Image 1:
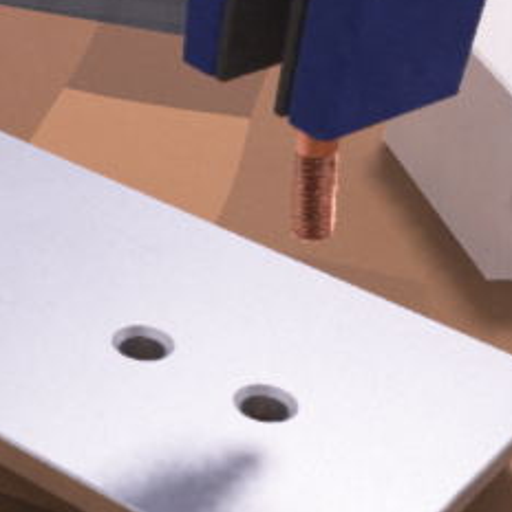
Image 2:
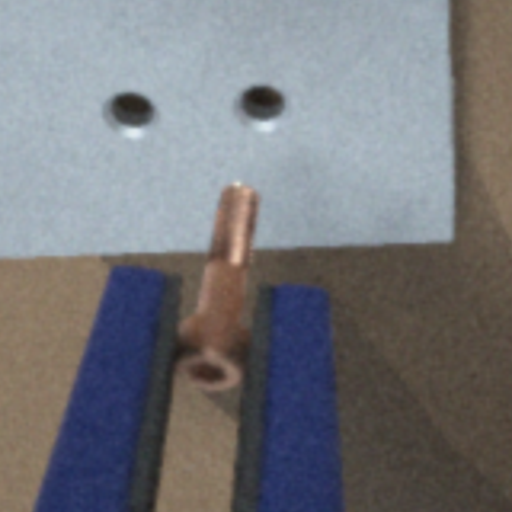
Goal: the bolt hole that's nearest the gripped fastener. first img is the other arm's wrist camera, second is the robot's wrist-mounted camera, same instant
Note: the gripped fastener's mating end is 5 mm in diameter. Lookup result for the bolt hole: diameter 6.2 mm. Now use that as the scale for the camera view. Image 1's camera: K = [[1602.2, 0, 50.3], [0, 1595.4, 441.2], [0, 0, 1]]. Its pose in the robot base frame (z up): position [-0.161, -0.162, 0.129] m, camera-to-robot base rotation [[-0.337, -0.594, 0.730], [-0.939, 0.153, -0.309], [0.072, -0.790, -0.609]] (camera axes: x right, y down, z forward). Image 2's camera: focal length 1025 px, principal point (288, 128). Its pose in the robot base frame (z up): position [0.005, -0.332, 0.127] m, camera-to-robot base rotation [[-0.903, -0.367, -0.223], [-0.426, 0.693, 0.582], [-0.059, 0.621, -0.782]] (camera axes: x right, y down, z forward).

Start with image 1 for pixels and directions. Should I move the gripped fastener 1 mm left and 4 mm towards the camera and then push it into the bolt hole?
No. Swing the gripped fastener's tail end 6° right and 5° away from the camera, pivoting on its tip. Then make that move, and guide it straight in.
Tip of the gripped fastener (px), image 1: (311, 232)
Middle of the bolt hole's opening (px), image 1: (265, 403)
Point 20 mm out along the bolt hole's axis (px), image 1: (292, 265)
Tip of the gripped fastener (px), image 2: (240, 196)
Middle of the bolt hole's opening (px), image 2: (262, 108)
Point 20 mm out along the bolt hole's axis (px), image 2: (249, 205)
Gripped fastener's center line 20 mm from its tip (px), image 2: (214, 338)
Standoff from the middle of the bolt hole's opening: 23 mm
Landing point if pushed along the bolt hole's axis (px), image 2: (256, 85)
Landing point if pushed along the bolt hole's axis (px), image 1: (280, 388)
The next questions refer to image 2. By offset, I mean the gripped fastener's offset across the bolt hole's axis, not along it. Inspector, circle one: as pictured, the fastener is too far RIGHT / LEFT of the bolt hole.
Left
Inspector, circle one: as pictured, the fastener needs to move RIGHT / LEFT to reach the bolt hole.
Right
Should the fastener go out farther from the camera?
Yes
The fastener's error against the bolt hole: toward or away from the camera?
Toward
